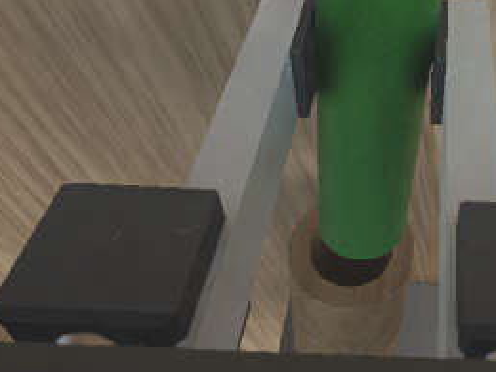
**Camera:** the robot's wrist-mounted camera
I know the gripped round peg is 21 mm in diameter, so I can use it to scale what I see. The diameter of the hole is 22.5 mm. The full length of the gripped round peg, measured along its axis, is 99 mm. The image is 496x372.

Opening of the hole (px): [352, 246]
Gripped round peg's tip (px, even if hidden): [362, 221]
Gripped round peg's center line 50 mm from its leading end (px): [373, 73]
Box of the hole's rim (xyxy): [309, 209, 393, 287]
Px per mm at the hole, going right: 3.7
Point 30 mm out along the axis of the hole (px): [356, 179]
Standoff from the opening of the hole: 22.1 mm
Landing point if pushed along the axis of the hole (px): [359, 268]
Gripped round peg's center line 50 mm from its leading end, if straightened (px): [374, 73]
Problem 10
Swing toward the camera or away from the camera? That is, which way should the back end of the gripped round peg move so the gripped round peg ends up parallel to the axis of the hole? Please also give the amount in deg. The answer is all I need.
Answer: 0 deg
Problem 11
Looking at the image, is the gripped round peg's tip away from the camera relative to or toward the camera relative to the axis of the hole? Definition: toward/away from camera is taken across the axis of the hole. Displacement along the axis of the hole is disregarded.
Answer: Toward
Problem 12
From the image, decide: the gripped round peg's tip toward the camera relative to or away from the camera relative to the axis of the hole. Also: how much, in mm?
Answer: Toward, 6.3 mm
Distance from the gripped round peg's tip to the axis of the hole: 6.7 mm
